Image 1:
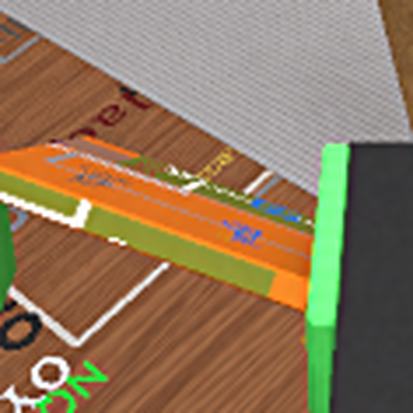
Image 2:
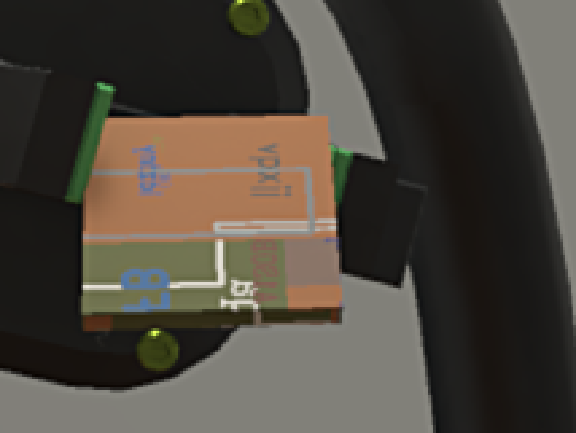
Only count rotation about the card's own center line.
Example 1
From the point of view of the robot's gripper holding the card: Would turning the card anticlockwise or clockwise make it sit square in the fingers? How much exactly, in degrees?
Anticlockwise, 19.2°
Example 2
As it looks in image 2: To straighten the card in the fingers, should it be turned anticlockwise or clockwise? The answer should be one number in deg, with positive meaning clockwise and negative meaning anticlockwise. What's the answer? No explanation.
19.2
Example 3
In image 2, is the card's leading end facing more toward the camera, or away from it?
Toward
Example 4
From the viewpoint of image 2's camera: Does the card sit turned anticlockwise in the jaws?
Yes
